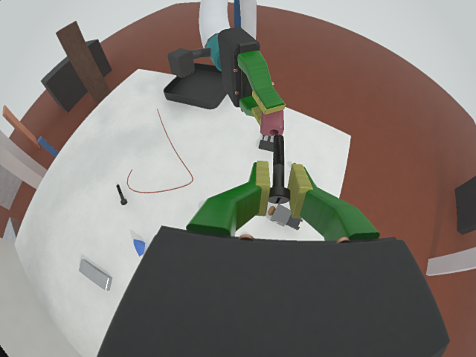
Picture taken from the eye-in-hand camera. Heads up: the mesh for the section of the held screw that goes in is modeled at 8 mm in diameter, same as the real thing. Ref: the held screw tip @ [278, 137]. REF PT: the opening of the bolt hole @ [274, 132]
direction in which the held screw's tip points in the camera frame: [0.10, -0.88, 0.47]
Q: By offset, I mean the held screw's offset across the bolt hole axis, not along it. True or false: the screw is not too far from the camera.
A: True
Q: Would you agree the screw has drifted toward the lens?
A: Yes
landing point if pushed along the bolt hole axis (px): [278, 114]
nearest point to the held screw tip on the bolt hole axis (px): [273, 153]
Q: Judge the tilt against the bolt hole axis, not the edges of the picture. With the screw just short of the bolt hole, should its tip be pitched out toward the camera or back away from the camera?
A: Out toward the camera
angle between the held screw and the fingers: 33°
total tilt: 4°
